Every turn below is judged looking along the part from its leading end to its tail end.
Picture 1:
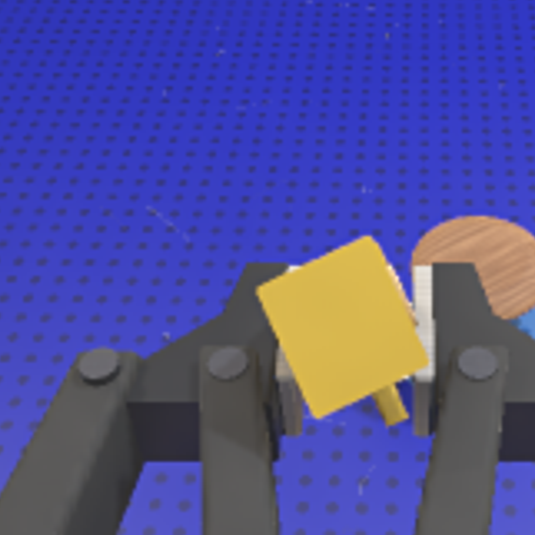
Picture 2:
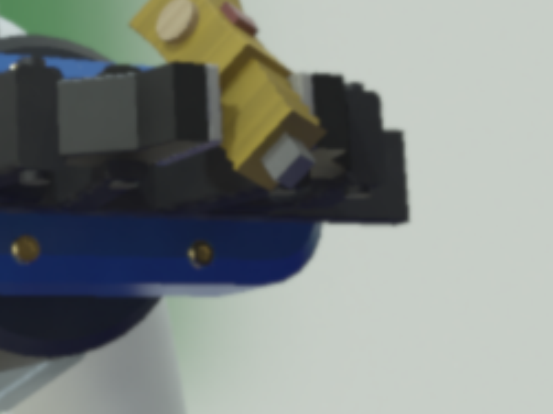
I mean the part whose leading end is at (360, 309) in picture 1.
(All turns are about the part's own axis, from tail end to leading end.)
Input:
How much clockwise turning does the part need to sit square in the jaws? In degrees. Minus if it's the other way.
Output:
-25
